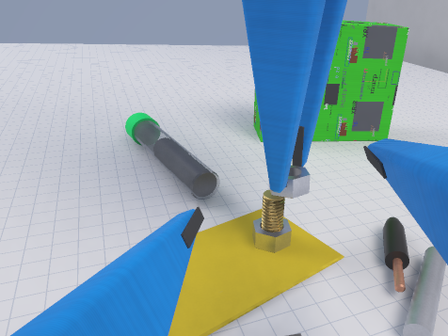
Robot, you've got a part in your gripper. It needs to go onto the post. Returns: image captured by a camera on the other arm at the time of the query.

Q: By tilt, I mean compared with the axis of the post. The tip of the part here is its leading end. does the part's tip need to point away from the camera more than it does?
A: yes
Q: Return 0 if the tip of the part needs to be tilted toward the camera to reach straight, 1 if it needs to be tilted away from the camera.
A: 1
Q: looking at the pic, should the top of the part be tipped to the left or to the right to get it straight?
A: right
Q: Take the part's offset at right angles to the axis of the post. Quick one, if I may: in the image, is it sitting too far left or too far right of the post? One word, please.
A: right
